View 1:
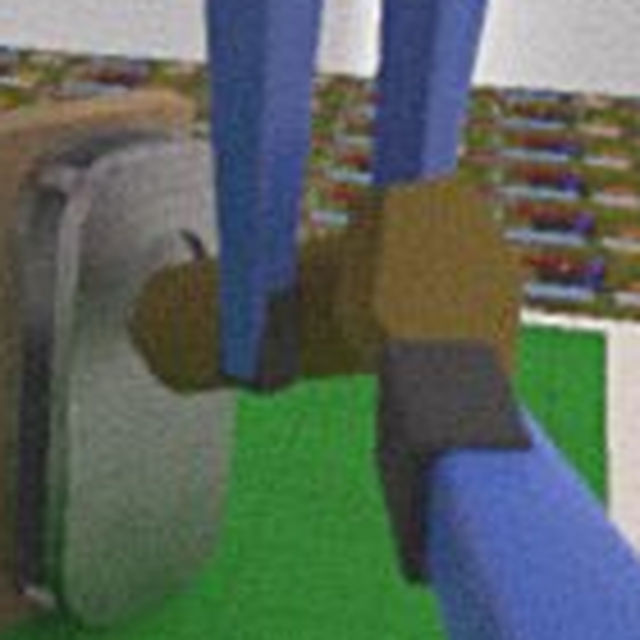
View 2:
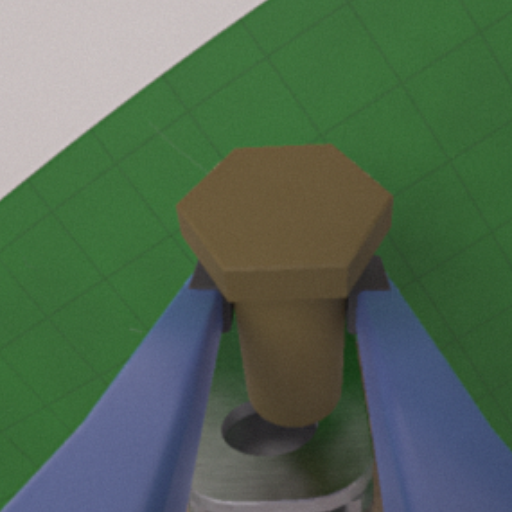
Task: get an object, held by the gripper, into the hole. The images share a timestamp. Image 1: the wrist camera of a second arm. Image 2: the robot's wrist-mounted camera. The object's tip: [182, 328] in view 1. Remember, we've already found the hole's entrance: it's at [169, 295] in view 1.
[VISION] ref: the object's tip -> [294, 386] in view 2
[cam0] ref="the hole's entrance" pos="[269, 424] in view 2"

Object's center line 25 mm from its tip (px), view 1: [291, 312]
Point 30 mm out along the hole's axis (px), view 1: [306, 338]
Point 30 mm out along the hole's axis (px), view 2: [255, 317]
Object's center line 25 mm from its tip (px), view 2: [290, 320]
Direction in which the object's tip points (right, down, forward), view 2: [0.06, 0.78, 0.62]
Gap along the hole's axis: 9.3 mm
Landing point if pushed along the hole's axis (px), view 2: [297, 417]
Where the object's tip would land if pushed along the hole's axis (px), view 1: [142, 315]

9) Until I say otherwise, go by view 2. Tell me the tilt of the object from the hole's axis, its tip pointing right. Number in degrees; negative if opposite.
-1

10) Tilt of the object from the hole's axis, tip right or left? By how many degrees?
1° left

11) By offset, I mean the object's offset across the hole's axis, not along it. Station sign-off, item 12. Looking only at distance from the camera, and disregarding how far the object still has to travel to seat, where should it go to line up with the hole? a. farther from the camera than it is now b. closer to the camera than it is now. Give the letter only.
b

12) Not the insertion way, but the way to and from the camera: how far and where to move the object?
1.7 mm closer to the camera

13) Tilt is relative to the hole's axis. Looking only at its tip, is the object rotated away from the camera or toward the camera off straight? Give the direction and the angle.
Away from the camera, 21°

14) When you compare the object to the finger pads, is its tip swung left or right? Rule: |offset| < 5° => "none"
none

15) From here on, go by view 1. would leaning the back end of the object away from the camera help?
yes

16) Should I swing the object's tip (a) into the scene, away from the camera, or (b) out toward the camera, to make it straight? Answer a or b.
b

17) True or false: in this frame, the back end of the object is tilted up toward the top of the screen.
True
